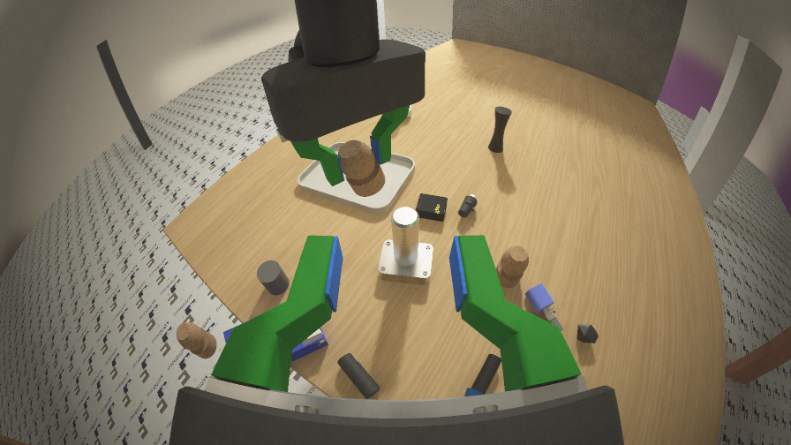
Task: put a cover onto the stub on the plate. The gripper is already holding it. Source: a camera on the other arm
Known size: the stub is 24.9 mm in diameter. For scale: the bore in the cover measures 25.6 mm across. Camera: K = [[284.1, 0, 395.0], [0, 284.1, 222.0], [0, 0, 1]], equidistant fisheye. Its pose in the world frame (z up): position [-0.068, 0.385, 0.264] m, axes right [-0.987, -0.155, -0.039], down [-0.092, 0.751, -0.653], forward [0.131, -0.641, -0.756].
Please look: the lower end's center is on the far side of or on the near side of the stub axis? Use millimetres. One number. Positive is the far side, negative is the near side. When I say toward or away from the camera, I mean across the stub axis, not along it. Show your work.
Lower end at (368,182), stub at (405,215)
Gap along the axis ≈ 23.0 mm
Pushed straight on, it lands at (371,201)
Its miss has a component of 17.1 px to the far side
Scale that way ≈ 0.81 px/mm
Offset = 17.1 / 0.81 = 21.1 mm
=> 21.1
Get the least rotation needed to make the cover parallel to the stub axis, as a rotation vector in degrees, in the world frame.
[13, -11, 0]
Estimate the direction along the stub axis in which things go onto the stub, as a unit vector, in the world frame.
[0.00, 0.00, -1.00]
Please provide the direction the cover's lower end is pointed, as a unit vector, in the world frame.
[-0.19, -0.23, -0.96]
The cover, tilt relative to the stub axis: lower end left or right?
Right
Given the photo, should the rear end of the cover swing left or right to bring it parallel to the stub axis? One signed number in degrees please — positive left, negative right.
-14
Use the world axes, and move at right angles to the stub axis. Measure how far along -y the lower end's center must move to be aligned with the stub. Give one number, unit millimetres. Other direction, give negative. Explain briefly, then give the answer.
Move right ≈ 28.9 mm, along [-0.97, -0.23, 0.00]
Move to the far side ≈ -21.3 mm, along [0.23, -0.97, 0.00]
y: 28.9 × -0.23 + -21.3 × -0.97 = 14.0 mm
=> -14.0
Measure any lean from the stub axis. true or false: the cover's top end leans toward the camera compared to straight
true
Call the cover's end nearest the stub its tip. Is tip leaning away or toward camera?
away
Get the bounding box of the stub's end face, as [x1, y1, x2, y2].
[393, 207, 417, 224]
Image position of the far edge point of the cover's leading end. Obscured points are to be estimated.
(367,169)
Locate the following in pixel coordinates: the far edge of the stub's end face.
(403,207)
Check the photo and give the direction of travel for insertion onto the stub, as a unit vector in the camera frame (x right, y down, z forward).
[0.04, 0.65, 0.76]
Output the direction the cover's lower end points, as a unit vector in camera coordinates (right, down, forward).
[0.26, 0.47, 0.84]
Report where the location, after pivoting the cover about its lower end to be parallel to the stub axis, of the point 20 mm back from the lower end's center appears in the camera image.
(366,164)
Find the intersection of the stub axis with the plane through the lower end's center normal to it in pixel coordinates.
(404,196)
